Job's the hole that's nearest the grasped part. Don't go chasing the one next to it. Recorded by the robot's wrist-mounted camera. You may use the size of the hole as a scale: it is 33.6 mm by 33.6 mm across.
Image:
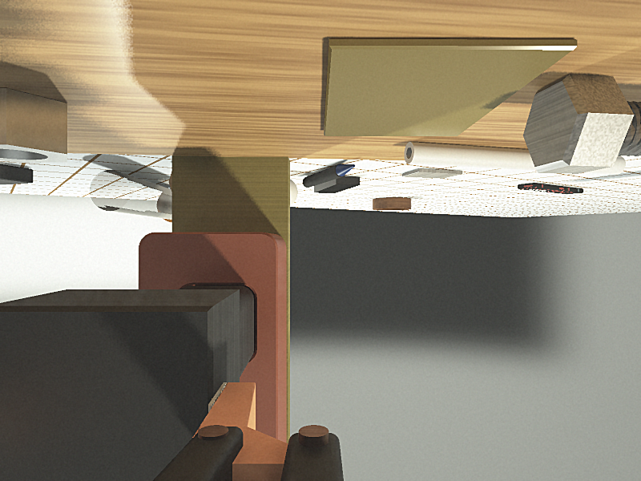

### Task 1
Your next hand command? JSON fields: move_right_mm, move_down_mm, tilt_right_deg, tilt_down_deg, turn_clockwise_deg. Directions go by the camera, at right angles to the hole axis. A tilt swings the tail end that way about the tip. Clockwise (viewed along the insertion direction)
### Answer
{"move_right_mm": 0.0, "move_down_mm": 0.1, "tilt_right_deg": 0, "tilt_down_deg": 0, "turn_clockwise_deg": 0}
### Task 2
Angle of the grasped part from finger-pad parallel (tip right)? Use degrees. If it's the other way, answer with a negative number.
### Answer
0
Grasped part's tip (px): [215, 324]
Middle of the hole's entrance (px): [216, 323]
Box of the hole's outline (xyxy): [177, 284, 255, 362]
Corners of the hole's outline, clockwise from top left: [177, 284], [255, 284], [255, 362], [177, 362]
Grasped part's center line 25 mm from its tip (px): [200, 336]
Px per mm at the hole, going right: 2.3
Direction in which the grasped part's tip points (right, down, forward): [0.00, -0.01, 1.00]
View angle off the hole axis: 16 deg
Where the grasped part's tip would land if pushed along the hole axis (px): [216, 323]
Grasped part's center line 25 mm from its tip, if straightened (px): [200, 336]
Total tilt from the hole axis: 0 deg
